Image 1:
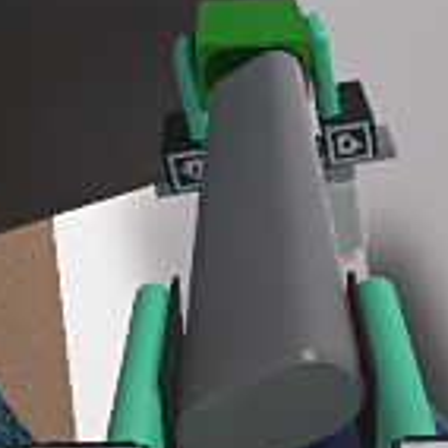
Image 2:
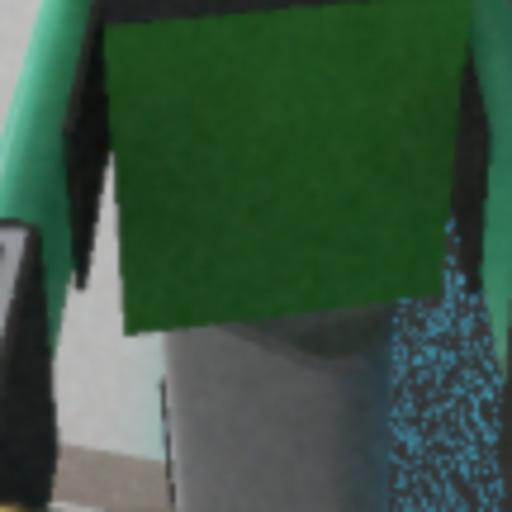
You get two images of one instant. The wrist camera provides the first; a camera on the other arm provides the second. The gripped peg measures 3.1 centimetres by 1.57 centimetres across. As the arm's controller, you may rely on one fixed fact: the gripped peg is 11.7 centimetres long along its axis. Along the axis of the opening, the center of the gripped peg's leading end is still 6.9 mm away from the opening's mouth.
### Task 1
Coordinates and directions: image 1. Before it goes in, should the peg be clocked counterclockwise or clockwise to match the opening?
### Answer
clockwise
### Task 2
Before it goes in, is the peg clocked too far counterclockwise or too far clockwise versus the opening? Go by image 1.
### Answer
counterclockwise
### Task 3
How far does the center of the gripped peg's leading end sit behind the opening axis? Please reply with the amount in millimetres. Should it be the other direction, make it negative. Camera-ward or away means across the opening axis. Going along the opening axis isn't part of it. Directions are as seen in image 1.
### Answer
1
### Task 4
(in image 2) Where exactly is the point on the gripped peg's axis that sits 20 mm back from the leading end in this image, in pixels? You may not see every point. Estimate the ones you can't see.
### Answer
(274, 374)
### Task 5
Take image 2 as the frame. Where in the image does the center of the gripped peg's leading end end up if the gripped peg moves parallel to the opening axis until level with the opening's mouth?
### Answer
(272, 234)
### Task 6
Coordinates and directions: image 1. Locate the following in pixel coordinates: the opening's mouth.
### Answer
(253, 73)
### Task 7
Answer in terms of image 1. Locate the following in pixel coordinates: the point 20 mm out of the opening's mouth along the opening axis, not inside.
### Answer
(257, 101)
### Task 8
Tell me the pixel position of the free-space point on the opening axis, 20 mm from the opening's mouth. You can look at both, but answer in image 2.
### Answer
(269, 332)
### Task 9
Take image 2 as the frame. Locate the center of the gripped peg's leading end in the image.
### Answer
(271, 272)
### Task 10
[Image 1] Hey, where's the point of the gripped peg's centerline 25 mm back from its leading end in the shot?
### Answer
(256, 124)
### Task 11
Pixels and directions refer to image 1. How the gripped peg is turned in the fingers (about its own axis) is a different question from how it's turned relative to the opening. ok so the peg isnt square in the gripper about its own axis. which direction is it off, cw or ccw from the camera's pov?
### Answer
ccw
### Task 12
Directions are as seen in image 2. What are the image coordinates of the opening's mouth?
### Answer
(271, 226)
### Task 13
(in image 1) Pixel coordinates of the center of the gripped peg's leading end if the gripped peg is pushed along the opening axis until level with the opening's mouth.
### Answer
(254, 76)
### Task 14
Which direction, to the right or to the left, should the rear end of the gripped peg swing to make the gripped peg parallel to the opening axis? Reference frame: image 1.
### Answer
Right
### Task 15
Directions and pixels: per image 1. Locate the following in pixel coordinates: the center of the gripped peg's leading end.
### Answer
(255, 85)
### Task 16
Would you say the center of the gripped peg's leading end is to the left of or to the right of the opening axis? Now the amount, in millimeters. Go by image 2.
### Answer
0 mm
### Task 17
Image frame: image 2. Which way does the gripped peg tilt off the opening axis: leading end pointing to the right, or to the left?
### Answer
Left
